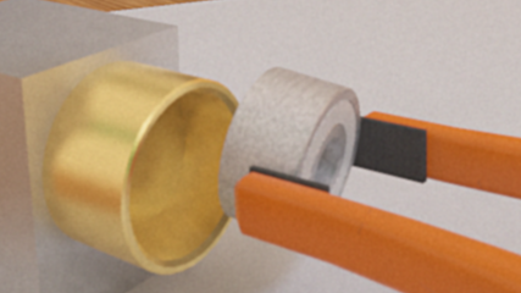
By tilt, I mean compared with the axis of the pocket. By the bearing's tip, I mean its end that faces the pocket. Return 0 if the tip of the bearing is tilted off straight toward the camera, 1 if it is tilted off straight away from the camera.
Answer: 0

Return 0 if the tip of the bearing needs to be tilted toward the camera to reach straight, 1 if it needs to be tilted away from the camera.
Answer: 1

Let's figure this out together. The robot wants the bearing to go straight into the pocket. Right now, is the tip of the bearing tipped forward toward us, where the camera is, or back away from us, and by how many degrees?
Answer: Forward toward us, 10 degrees.

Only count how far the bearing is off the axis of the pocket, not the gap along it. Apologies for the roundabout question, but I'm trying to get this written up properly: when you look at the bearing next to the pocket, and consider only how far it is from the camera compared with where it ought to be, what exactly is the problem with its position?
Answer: It's too far from the camera

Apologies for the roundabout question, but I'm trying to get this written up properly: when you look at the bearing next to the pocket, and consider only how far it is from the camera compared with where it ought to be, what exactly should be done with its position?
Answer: Move it closer to the camera

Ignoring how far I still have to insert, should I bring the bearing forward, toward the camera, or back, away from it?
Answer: I should bring it forward.

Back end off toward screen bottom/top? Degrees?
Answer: Toward screen bottom, 3°

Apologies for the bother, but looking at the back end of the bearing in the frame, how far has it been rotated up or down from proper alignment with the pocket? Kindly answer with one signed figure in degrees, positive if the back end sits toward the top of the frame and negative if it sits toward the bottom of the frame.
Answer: -3°

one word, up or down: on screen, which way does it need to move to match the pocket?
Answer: down

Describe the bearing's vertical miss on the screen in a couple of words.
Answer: Too far up

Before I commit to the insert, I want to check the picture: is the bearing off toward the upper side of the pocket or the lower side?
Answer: It's off toward the upper side in the picture.
